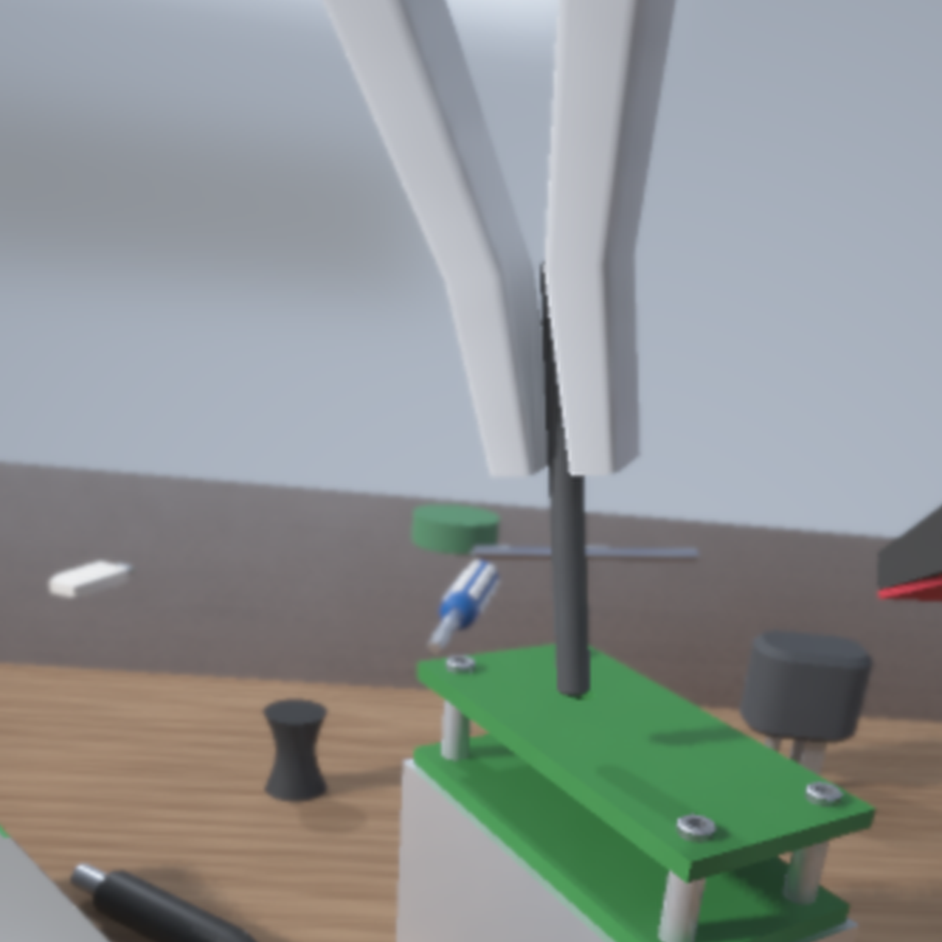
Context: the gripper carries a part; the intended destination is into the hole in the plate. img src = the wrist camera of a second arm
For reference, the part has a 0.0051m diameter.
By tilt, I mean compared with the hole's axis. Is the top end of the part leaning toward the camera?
No
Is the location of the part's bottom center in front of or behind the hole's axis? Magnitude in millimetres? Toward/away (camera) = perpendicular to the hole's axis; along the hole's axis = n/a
In front, 21.8 mm
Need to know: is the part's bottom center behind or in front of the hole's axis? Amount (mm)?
In front, 21.8 mm
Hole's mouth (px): (580, 694)
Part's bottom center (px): (574, 693)
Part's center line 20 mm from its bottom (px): (569, 556)
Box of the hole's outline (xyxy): [565, 688, 595, 700]
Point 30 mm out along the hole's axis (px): (601, 518)
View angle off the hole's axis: 68 degrees
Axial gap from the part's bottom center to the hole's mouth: 8.7 mm
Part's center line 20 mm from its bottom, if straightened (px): (589, 560)
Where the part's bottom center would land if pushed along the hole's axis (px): (568, 745)
